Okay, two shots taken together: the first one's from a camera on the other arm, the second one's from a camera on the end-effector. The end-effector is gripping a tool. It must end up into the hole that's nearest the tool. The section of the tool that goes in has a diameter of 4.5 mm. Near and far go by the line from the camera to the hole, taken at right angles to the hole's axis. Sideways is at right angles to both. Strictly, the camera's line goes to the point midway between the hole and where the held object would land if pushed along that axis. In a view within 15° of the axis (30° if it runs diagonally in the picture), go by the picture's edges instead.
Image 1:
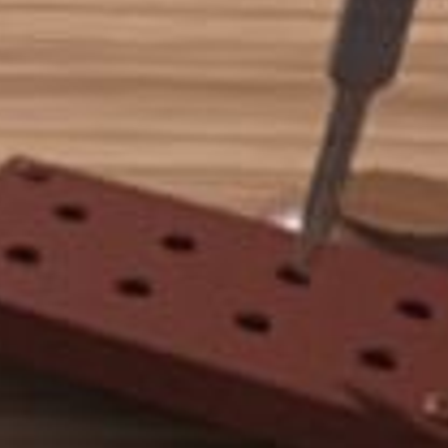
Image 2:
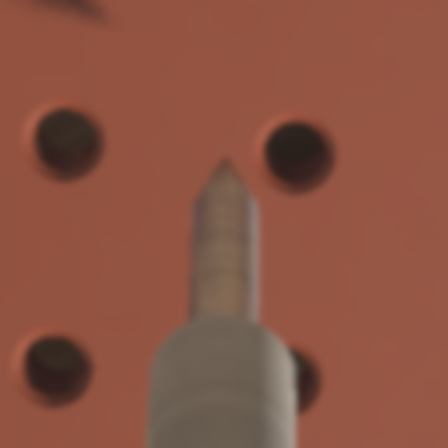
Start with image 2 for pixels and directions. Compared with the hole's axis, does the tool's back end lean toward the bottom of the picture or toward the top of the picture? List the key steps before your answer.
Tip at [225, 161]
30 mm back along its center line: [221, 409]
If it were straight, that would be at [214, 266]
The difference has a component of 150.0 px toward the bottom of the picture
At about 16.23 px/mm, that's 150.0 / 16.23 = 9.2 mm
Its back end leans asin(9.2 / 30) = 18° that way, so its tip points toward the top of the picture
Final answer: down
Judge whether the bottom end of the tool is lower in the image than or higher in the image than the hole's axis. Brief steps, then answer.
Tip at [225, 161], hole at [295, 154]
Gap along the axis ≈ 9.3 mm
Pushed straight in, it lands at [228, 135]
Its miss has a component of 19.4 px toward the top of the picture
Scale that way ≈ 13.24 px/mm
Offset = 19.4 / 13.24 = 1.5 mm
Final answer: higher
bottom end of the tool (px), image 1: [302, 275]
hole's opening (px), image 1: [255, 322]
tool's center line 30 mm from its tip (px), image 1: [366, 48]
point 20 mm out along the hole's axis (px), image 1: [285, 188]
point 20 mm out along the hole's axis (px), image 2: [295, 215]
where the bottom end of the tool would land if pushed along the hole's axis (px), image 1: [288, 336]
